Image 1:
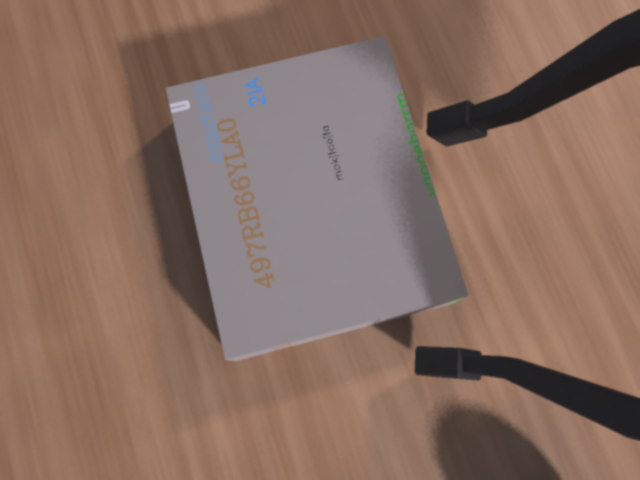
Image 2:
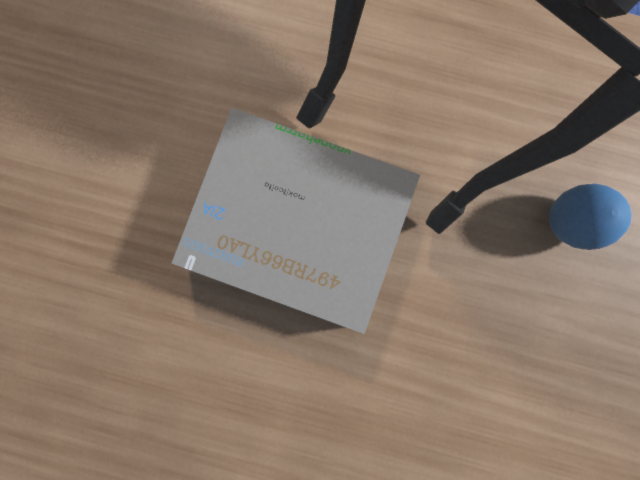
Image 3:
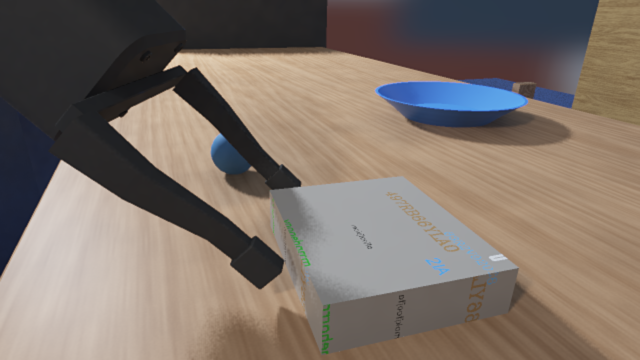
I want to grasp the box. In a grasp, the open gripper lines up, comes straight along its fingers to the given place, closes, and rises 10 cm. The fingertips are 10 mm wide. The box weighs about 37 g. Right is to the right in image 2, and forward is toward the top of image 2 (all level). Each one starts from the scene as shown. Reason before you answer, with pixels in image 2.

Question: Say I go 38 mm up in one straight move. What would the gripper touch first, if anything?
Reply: Path of the gripper's tip: (371, 171) to (385, 146)
Height above the table: 11 mm to 49 mm
Nothing is in the way.
Answer: Nothing

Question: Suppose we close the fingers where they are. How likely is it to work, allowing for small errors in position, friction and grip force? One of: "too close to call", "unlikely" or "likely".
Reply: Open fingertips: (315, 126) and (427, 217)
Their height above the table: 11 mm
Way in: clear.
The fingers overlap it by 14 mm from their tips.
They meet a corner or a slope.
That's too steep for friction to hold.
Answer: unlikely
